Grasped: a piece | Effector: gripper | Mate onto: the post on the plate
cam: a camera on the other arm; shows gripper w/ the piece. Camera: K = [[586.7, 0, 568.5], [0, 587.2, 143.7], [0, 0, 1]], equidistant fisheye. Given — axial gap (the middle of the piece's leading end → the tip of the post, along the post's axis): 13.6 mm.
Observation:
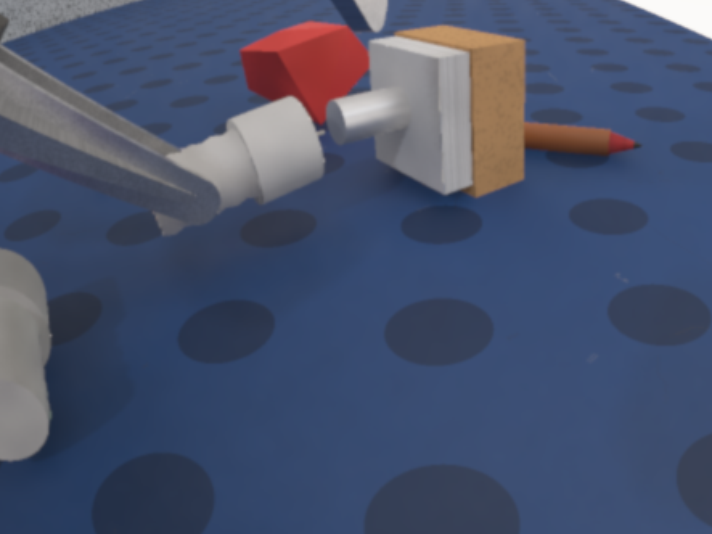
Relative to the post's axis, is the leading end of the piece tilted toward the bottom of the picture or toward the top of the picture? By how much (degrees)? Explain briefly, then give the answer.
Leading end at (304, 137)
30 mm back along its center line: (216, 174)
If it were straight, that would be at (213, 162)
The difference has a component of 12.8 px toward the bottom of the picture
At about 3.51 px/mm, that's 12.8 / 3.51 = 3.6 mm
Its rear end leans asin(3.6 / 30) = 7° that way, so its leading end points toward the top of the picture
So: 7 degrees up
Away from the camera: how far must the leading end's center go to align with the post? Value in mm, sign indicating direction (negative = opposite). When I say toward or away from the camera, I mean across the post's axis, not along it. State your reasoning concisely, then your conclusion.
Leading end at (304, 137), post at (335, 122)
Gap along the axis ≈ 13.6 mm
Pushed straight on, it lands at (342, 127)
Its miss has a component of 5.0 px nearer to the camera
Scale that way ≈ 1.24 px/mm
Offset = 5.0 / 1.24 = 4.0 mm
So: 4.0
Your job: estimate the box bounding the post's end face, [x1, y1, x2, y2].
[326, 100, 346, 145]
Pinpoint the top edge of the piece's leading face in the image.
(289, 96)
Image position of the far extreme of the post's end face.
(327, 125)
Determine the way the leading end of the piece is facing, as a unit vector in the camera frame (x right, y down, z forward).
[0.67, -0.35, 0.65]
